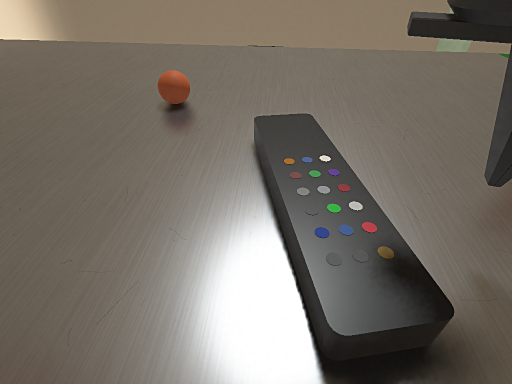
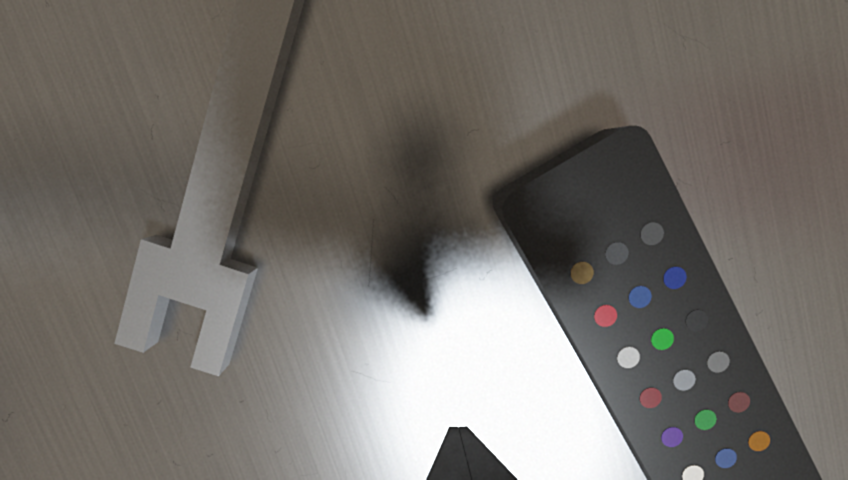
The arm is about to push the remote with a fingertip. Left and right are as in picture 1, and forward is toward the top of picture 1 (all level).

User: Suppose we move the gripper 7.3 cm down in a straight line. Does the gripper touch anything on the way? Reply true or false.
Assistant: true
